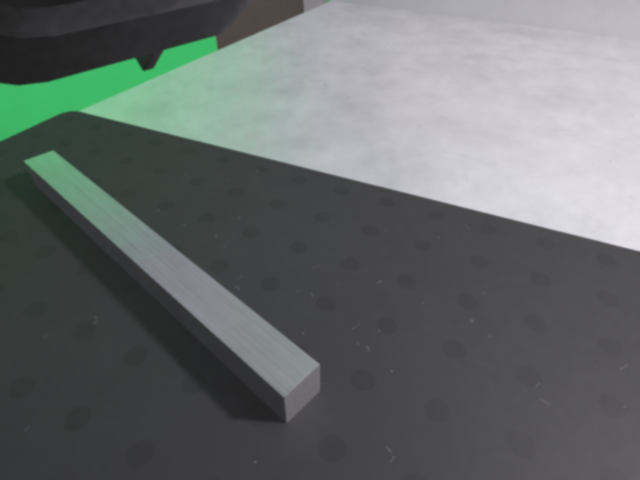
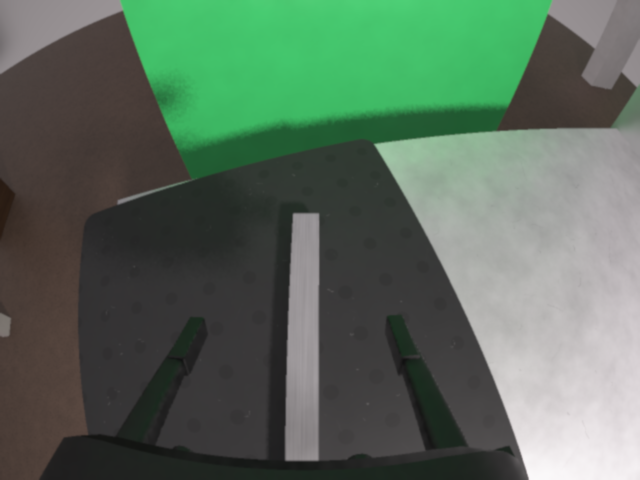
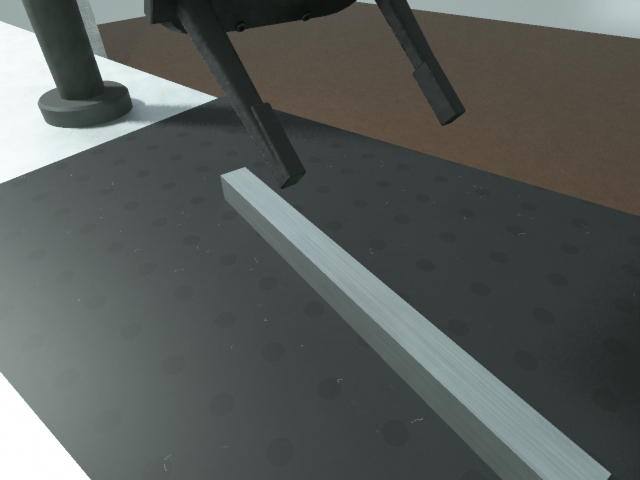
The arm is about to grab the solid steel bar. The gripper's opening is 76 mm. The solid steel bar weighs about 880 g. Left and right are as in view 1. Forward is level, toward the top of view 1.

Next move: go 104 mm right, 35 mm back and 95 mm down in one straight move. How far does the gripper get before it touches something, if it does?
About 118 mm
